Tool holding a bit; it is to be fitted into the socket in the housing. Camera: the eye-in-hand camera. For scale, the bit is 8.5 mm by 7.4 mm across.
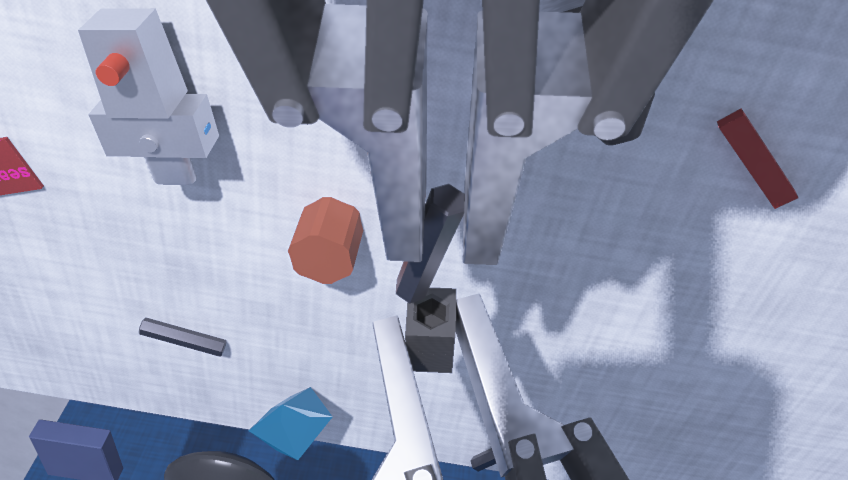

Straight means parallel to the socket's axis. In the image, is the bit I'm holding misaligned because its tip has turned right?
No
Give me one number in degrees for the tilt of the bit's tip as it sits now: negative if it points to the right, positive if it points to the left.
+13°
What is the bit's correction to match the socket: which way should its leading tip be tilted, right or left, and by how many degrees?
Right, 13 degrees
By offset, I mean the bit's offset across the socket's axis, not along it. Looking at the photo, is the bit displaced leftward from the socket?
Yes
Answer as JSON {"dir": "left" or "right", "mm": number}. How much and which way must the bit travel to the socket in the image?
{"dir": "right", "mm": 5.4}
